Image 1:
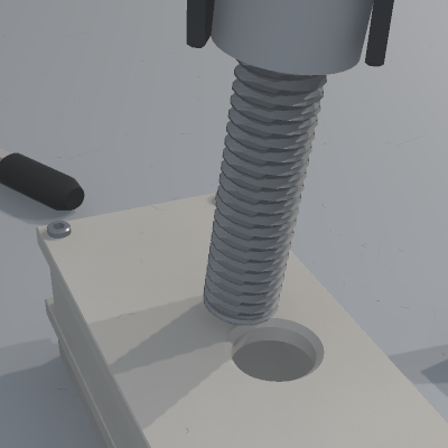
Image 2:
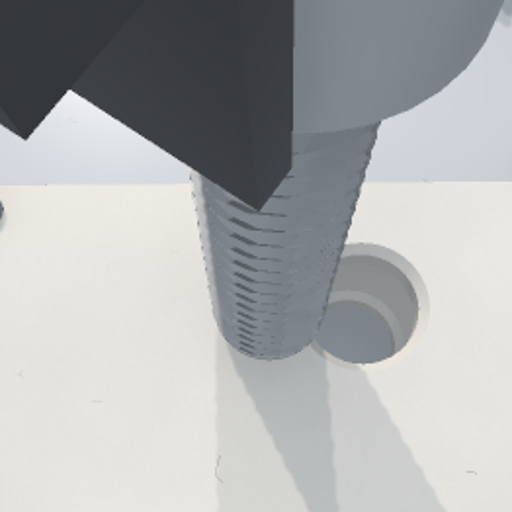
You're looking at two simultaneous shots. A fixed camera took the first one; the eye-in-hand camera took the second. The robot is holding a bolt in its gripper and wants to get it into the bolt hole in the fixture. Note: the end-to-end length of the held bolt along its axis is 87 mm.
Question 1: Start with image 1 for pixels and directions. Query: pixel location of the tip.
(240, 303)

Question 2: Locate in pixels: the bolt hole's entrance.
(274, 348)

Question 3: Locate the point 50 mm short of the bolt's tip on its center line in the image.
(271, 123)

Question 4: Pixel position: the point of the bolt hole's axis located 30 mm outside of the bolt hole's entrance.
(284, 244)

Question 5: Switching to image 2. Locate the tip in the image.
(268, 309)

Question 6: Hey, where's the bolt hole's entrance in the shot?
(362, 305)

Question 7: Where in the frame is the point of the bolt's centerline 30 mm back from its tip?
(274, 222)

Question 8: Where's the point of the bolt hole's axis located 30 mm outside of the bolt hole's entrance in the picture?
(389, 234)

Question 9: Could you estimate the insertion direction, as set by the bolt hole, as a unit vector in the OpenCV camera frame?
[0.00, 0.18, 0.98]

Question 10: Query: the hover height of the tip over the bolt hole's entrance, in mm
2.4 mm

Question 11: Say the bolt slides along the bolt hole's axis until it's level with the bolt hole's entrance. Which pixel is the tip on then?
(269, 313)

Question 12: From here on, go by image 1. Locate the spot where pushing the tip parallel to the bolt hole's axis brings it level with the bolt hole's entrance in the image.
(239, 310)

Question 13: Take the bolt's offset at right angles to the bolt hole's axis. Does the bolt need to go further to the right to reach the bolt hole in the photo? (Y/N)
Y

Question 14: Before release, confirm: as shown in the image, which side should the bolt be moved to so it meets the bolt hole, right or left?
Right

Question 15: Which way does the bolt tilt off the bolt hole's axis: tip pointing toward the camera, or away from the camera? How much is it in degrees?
Away, 1 degree

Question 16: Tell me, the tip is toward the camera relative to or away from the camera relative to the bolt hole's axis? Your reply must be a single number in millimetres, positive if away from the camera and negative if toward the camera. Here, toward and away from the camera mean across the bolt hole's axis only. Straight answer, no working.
14.3

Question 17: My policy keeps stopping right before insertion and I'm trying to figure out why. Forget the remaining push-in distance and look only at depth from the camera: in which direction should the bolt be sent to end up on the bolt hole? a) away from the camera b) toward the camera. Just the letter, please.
b

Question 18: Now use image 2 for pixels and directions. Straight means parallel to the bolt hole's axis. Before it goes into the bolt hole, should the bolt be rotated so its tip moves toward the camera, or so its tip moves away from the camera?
It should be rotated so its tip moves away from the camera.

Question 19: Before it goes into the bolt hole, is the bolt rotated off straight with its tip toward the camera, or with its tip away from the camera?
It's rotated with its tip toward the camera.
